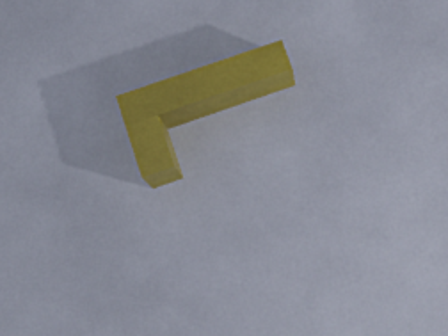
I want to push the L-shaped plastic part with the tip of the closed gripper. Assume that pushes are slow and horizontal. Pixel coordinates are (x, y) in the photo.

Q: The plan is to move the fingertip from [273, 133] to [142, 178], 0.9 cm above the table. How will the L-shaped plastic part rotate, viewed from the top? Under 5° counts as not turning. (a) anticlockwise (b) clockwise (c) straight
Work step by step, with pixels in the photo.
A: In the photo, it goes mostly left.
The center of mass is at [195, 105].
The push's line passes below the center of mass.
Pushing left, below the center of mass, turns it clockwise.
Answer: b
